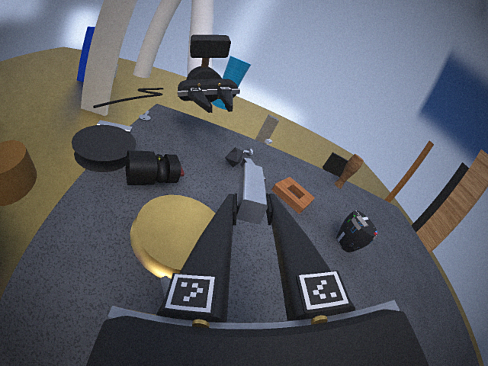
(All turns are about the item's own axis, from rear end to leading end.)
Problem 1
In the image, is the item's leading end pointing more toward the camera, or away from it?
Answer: away
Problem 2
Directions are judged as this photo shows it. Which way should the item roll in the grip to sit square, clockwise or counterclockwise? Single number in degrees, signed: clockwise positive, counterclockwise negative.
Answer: -17
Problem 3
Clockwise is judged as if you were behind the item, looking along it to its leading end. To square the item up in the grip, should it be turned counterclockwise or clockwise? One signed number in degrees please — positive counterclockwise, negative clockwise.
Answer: 17
